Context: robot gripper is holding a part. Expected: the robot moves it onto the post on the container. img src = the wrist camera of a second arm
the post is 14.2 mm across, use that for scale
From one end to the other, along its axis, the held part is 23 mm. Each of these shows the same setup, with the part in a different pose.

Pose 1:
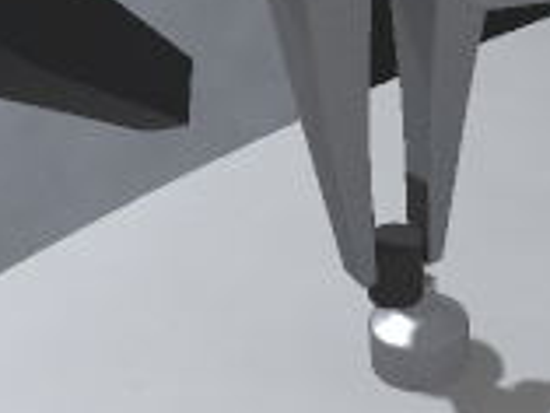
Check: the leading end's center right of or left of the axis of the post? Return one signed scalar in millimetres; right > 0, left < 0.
-7.4
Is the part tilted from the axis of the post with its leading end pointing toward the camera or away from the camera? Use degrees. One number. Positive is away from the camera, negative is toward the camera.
2.2
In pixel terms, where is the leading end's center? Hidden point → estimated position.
(396, 294)

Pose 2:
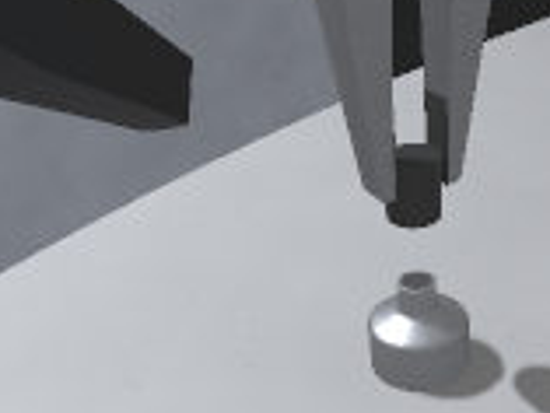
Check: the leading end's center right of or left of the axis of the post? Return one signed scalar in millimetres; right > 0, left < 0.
0.0
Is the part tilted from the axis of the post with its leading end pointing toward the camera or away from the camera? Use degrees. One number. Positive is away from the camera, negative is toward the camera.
0.0
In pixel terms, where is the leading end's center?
(414, 215)

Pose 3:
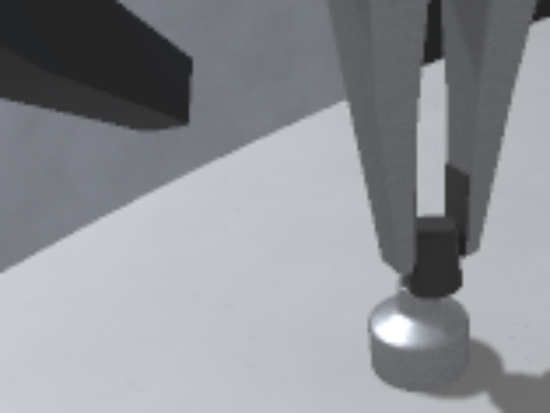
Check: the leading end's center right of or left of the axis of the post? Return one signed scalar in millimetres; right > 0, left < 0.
6.7
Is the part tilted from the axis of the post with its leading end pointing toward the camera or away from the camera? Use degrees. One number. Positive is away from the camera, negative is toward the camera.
-4.8
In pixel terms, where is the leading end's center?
(436, 285)

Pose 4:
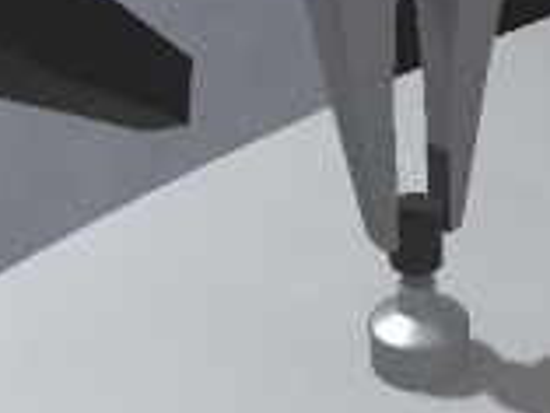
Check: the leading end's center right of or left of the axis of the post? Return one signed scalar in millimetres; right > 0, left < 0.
0.2
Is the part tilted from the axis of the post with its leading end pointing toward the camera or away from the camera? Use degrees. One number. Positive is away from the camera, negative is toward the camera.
0.2
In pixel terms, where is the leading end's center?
(416, 262)

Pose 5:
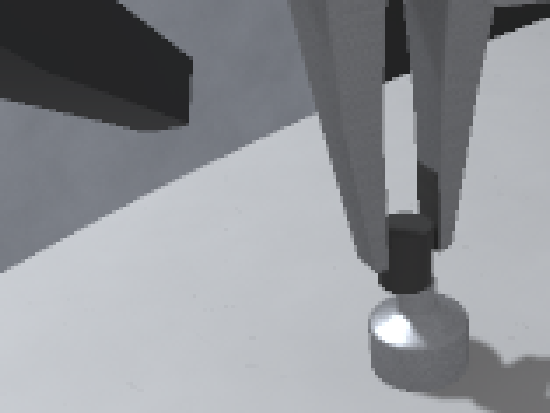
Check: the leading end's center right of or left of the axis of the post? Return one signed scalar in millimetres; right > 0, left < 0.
-4.1
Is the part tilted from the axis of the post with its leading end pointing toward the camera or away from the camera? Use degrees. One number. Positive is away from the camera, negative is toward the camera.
-2.4
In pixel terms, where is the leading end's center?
(405, 281)
